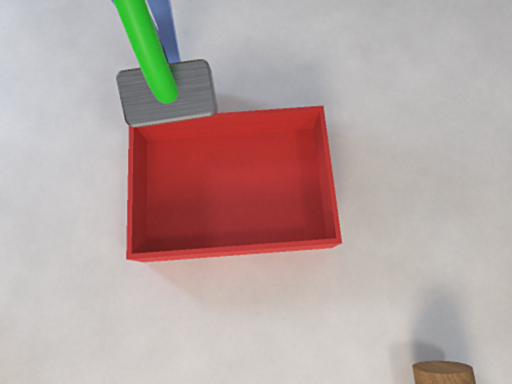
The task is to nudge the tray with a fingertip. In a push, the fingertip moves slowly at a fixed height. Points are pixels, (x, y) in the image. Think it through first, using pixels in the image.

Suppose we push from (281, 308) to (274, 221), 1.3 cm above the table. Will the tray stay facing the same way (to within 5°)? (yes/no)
Center of mass: (232, 187)
Looking along the push, its line passes 3.3 cm right of the center of mass.
Pushing on the right turns it counterclockwise.
Answer: no
